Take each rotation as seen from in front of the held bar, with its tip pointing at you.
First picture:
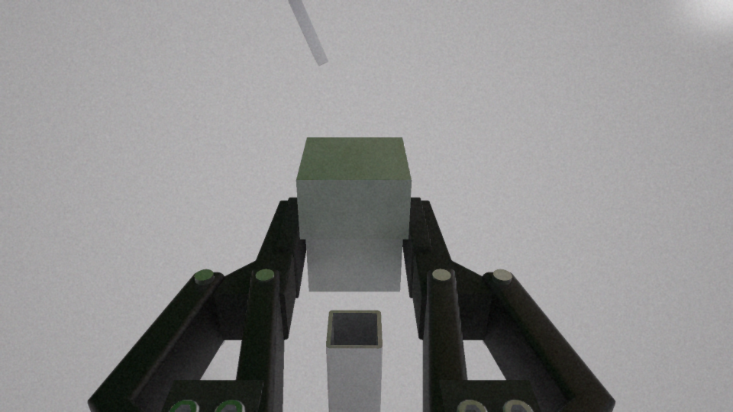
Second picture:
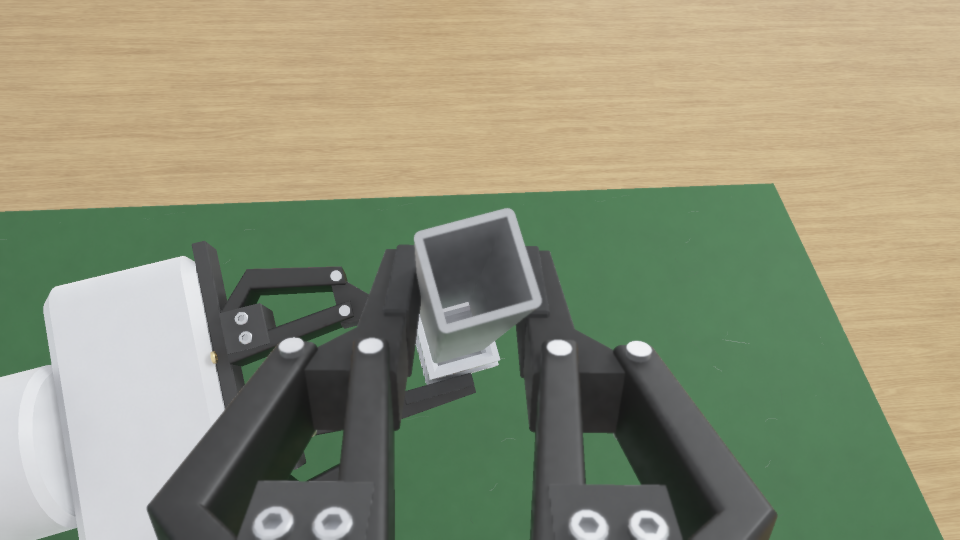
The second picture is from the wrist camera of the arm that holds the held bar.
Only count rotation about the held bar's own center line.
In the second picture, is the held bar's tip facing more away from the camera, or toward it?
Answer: away
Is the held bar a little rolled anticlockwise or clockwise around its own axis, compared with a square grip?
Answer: clockwise
